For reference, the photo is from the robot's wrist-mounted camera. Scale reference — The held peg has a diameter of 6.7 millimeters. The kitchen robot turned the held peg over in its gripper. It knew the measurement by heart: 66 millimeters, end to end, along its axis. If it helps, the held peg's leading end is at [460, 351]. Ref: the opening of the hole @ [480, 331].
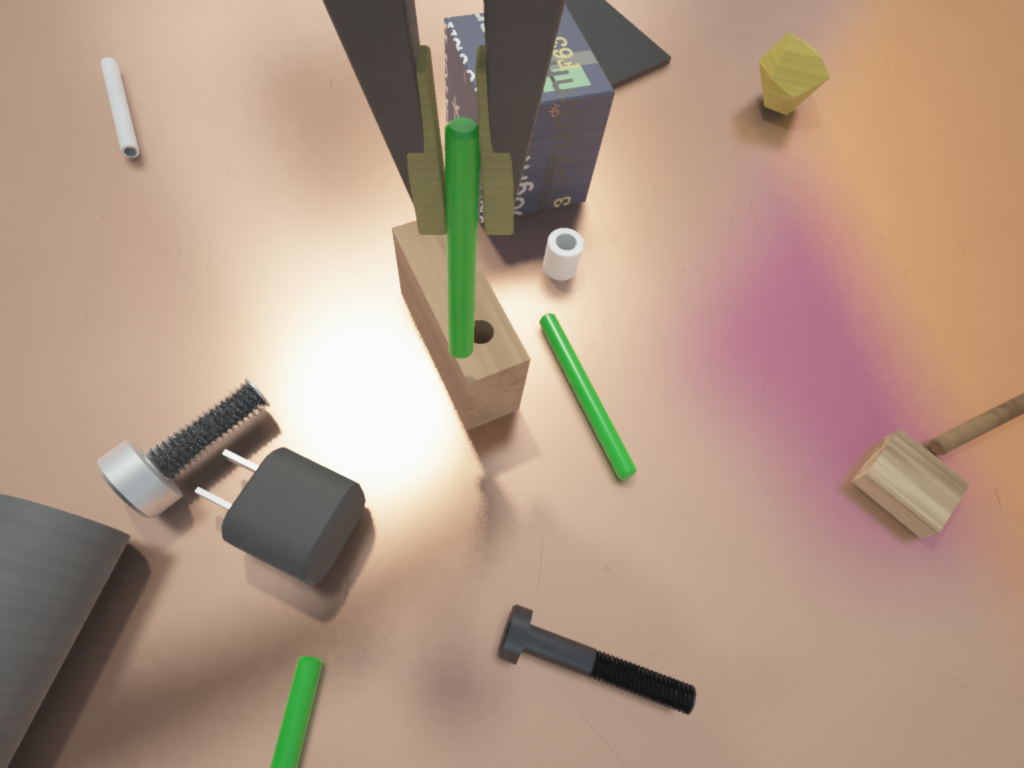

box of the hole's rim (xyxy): [465, 319, 494, 344]
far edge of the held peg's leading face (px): [461, 344]
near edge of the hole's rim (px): [479, 344]
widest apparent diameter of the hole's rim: 28 px
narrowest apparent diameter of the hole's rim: 24 px
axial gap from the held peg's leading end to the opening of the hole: 11.2 mm
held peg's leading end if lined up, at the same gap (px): [481, 311]
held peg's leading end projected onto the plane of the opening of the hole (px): [460, 370]
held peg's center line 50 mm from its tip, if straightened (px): [462, 226]
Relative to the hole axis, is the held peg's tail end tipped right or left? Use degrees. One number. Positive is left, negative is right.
0
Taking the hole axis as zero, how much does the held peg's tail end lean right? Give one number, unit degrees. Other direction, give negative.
0
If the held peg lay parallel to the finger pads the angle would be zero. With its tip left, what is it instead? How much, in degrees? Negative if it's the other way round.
+4
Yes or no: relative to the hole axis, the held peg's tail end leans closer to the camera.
no
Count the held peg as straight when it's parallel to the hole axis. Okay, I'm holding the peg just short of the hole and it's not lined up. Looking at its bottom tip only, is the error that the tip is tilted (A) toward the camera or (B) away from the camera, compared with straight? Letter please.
A
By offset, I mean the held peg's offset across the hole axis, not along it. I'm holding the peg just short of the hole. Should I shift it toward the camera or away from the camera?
I should shift it away from the camera.
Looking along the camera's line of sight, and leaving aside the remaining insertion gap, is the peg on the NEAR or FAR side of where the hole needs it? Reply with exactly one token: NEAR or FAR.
NEAR
